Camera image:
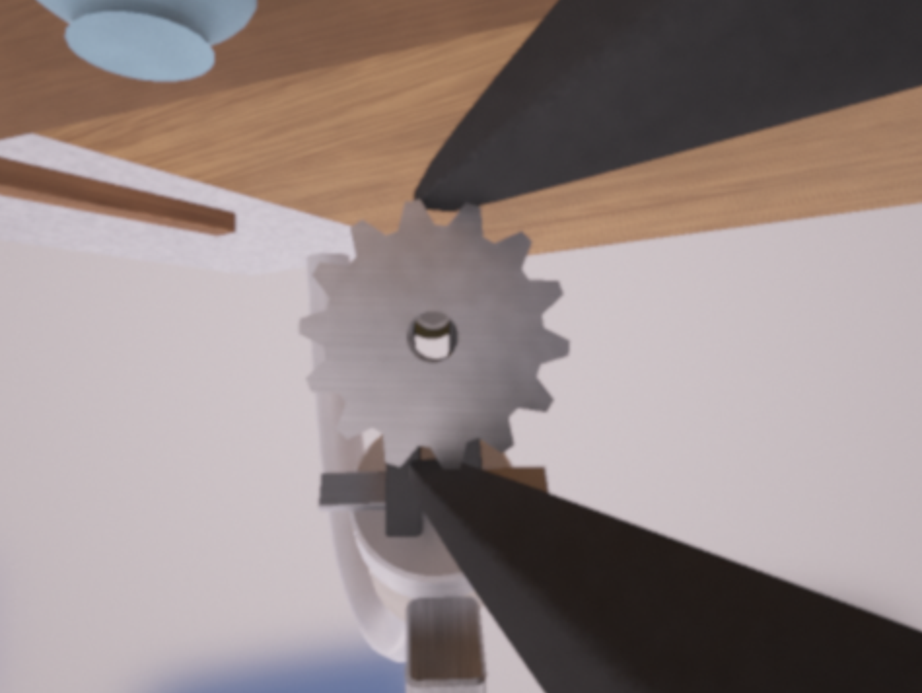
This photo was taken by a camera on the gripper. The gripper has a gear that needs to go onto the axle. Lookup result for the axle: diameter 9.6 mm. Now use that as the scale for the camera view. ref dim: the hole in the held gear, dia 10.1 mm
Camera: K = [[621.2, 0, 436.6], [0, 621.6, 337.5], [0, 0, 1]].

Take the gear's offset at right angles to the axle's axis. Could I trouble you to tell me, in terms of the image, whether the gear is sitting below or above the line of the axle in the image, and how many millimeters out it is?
Below, 5.6 mm
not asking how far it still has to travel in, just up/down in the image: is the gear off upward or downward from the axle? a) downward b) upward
a
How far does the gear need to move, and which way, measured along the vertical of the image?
5.6 mm toward the top
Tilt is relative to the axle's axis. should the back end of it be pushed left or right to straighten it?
right
